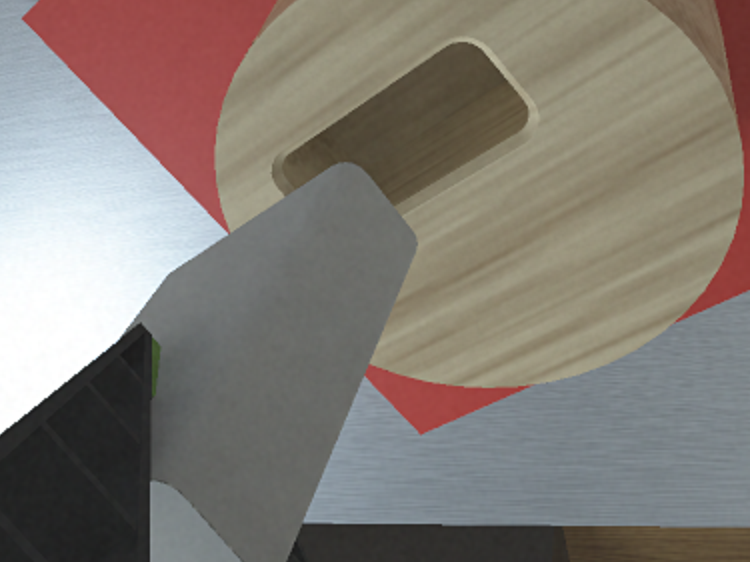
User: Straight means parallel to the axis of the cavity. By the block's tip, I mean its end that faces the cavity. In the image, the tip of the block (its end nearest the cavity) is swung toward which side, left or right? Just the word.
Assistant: right
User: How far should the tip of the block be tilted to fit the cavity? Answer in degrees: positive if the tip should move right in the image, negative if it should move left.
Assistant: -5°
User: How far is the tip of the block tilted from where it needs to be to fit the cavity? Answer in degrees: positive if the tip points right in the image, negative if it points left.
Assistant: +5°
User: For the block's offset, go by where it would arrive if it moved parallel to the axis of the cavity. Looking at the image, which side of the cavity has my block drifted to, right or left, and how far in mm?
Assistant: Left, 13.8 mm
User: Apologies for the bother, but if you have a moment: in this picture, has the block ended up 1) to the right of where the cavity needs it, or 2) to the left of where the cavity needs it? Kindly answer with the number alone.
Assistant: 2
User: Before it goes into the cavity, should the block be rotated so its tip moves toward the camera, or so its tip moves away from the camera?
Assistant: It should be rotated so its tip moves toward the camera.
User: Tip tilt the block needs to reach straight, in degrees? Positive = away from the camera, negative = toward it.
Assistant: -4°
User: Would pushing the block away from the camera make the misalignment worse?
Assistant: Yes
